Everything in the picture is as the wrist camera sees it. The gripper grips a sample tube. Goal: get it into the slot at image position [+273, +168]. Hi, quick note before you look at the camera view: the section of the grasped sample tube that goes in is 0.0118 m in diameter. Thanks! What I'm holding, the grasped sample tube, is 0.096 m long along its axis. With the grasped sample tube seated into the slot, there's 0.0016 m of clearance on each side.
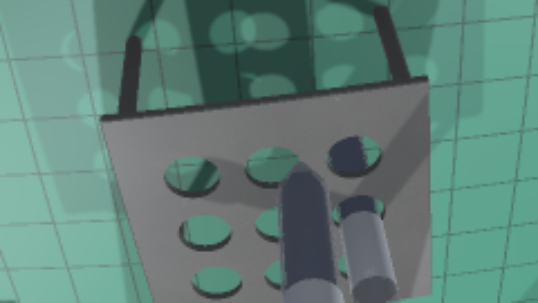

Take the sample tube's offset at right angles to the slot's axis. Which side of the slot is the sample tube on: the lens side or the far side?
the lens side

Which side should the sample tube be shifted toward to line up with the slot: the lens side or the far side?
the far side

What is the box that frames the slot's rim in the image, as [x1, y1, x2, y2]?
[244, 146, 301, 188]

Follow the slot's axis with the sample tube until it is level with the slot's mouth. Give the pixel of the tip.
[293, 119]

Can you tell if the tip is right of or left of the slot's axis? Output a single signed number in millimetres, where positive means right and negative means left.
6.9

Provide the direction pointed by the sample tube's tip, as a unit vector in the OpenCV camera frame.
[-0.07, -0.34, 0.94]

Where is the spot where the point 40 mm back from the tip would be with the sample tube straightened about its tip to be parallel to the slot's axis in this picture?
[318, 293]

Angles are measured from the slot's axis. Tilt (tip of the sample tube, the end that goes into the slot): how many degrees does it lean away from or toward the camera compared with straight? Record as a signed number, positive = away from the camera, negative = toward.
8°

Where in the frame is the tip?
[300, 166]

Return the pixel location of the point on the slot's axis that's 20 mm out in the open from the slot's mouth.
[278, 221]

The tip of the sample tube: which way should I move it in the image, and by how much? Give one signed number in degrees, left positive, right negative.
2°

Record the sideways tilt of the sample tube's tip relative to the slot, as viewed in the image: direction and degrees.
Right, 2°

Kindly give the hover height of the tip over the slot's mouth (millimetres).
18.2 mm

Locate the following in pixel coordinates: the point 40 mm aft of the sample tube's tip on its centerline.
[310, 275]

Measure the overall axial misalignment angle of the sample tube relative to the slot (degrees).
8°
